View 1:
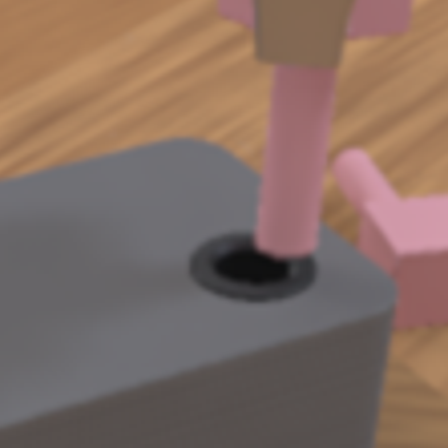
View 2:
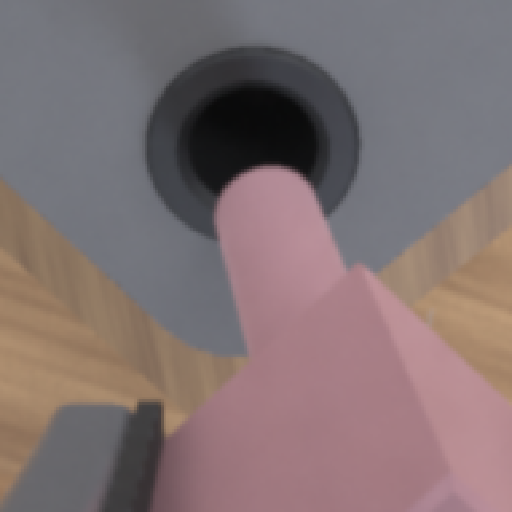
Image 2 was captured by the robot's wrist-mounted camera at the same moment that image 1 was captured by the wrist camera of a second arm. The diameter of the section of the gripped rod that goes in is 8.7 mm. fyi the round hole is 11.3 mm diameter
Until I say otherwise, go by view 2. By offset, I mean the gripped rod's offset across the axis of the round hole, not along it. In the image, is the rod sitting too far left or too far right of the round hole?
Right
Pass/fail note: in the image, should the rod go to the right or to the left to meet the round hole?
To the left
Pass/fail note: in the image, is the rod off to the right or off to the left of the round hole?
Off to the right
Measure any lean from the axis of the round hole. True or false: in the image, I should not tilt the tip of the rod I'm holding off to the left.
True
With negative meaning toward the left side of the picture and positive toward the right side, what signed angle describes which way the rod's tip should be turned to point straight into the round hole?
+9°
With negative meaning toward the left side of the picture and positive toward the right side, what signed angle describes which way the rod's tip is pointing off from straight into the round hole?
-9°
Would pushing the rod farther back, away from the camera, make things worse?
Yes
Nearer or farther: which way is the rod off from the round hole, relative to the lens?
Farther
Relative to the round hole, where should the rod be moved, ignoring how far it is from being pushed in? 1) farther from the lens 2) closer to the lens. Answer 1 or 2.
2
